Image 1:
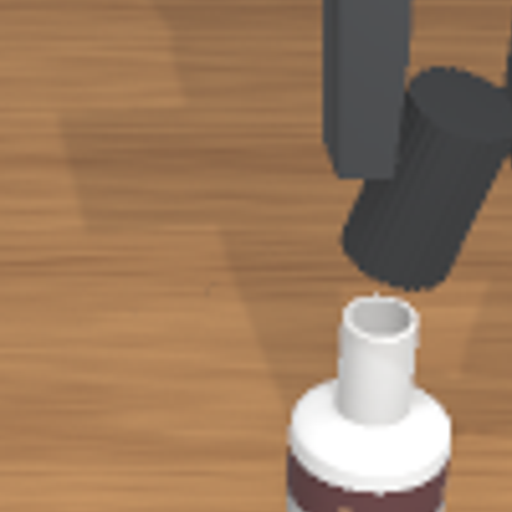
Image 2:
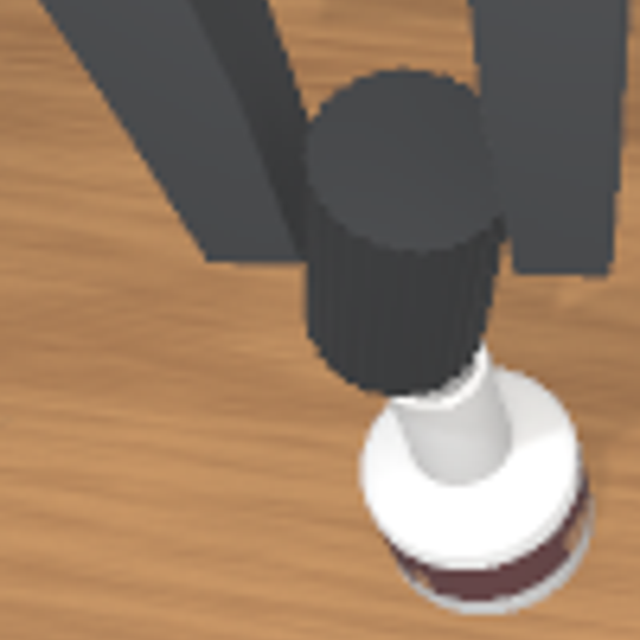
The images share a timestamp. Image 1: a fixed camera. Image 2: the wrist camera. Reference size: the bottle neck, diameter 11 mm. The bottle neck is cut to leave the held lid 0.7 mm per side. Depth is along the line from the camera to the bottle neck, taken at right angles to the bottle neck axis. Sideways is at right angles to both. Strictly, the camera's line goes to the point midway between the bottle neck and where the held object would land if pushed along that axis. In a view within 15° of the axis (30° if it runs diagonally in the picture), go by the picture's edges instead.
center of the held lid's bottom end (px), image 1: [394, 252]
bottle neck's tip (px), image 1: [380, 317]
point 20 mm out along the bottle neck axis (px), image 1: [390, 207]
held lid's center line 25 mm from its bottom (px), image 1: [457, 121]
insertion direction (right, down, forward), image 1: [0.05, 0.81, 0.58]
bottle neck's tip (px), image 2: [432, 361]
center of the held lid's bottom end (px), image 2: [396, 316]
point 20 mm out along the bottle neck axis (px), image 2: [389, 245]
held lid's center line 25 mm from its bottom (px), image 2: [410, 178]
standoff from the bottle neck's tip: 15 mm
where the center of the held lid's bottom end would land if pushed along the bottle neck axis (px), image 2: [428, 397]
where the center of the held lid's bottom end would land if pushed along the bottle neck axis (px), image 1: [387, 334]
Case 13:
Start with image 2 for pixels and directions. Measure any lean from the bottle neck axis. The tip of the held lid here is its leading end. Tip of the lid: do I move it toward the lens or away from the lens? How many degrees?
Toward the lens, 11°
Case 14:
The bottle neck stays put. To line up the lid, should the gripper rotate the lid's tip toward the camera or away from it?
Rotate the tip 11° toward the camera.
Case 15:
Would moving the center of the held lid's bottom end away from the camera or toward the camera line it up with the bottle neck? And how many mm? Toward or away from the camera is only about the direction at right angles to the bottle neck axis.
away, 4 mm
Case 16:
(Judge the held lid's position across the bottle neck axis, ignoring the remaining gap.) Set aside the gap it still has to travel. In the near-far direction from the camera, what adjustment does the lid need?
Move it farther from the camera.
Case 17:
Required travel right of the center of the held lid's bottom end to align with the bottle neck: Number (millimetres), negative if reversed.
2
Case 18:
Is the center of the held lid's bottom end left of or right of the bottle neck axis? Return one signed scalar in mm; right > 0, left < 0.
-2
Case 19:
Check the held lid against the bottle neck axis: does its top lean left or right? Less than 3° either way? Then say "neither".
right
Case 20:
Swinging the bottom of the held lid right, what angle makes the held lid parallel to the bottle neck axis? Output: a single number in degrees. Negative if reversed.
11
